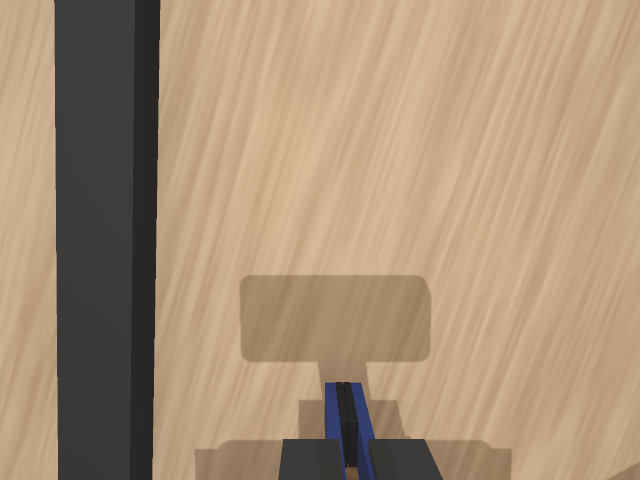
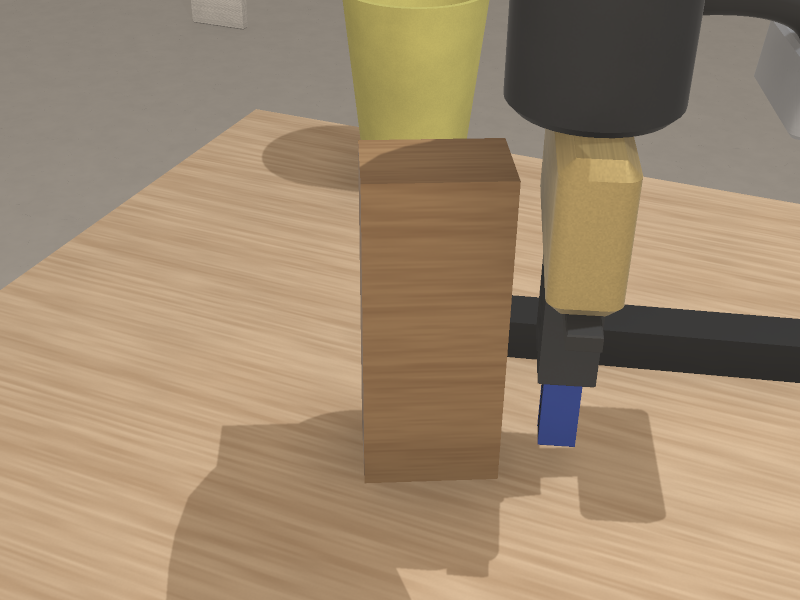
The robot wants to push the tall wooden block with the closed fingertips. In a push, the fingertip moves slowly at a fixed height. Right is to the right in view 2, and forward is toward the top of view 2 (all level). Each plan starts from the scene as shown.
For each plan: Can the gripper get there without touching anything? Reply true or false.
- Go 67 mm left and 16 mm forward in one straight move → false
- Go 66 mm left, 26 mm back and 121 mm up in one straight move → false
